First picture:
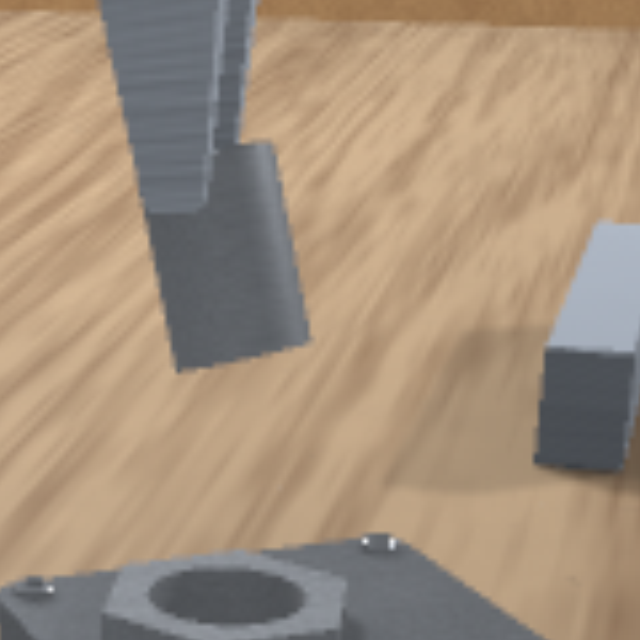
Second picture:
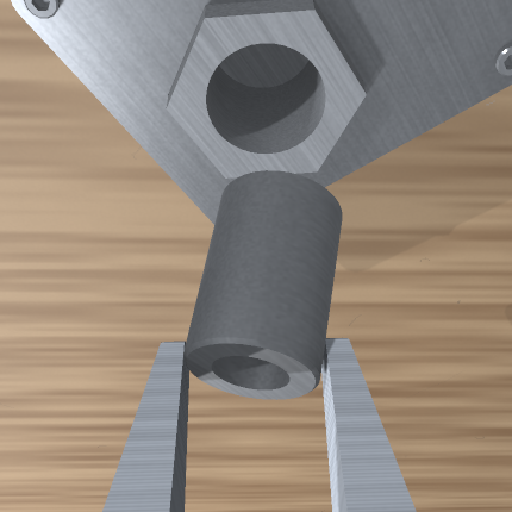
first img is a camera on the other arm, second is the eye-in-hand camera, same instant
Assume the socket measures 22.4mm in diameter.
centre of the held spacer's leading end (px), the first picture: (243, 357)
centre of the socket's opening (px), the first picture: (227, 595)
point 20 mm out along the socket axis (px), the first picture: (232, 460)
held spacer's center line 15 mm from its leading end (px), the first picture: (221, 245)
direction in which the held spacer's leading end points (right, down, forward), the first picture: [0.22, 0.96, 0.18]
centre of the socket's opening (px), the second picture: (266, 102)
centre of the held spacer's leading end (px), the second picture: (281, 211)
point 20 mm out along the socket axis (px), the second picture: (269, 162)
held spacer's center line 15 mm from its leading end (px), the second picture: (265, 296)
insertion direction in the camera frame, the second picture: [-0.03, -0.72, 0.69]
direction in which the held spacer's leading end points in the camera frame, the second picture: [0.16, -0.87, 0.46]
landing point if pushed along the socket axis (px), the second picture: (273, 96)
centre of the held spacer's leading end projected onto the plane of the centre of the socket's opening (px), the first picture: (233, 599)
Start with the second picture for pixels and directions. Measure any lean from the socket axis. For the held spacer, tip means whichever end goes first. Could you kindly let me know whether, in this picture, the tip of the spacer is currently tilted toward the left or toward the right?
The tip is tilted toward the right.
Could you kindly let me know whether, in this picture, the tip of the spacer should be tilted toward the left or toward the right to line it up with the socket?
The tip should be tilted toward the left.
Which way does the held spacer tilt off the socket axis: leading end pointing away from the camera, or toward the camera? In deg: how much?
toward, 15 deg
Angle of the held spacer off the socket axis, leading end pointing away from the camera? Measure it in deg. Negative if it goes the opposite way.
-15
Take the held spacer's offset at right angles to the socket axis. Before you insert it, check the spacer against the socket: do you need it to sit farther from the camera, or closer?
Farther
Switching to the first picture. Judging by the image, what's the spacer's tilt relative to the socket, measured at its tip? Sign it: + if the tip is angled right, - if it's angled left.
14°
